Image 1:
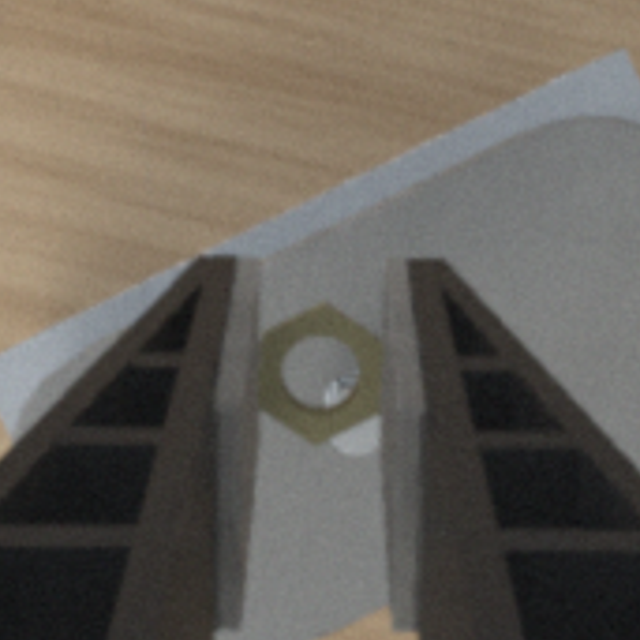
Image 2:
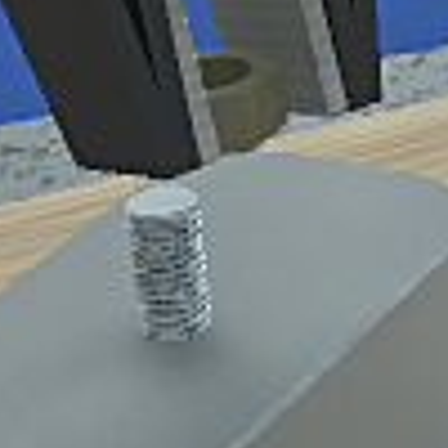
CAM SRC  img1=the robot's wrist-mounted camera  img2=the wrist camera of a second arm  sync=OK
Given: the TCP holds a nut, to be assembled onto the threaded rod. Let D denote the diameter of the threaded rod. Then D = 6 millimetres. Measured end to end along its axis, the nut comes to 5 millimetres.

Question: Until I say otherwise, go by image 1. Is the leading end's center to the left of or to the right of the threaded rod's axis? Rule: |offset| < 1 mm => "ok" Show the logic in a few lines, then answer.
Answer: Leading end at x=320, y=368, threaded rod at x=357, y=420
Gap along the axis ≈ 6.8 mm
Pushed straight on, it lands at x=321, y=359
Its miss has a component of 36.4 px to the left
Scale that way ≈ 11.71 px/mm
Offset = 36.4 / 11.71 = 3.1 mm
=> left
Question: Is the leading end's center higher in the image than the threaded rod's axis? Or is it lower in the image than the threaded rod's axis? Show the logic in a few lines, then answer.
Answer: Leading end at x=320, y=368, threaded rod at x=357, y=420
Gap along the axis ≈ 6.8 mm
Pushed straight on, it lands at x=321, y=359
Its miss has a component of 61.9 px toward the top of the picture
Scale that way ≈ 11.69 px/mm
Offset = 61.9 / 11.69 = 5.3 mm
=> higher
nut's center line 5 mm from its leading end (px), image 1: x=320, y=375
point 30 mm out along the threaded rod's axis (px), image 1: x=362, y=486
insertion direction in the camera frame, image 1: [-0.02, -0.01, 1.00]
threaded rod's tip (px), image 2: x=161, y=200
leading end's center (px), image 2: x=219, y=131
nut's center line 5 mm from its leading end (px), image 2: x=212, y=74
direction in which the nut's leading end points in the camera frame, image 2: [0.08, 0.95, 0.29]
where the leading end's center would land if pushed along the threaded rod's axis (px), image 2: x=228, y=209
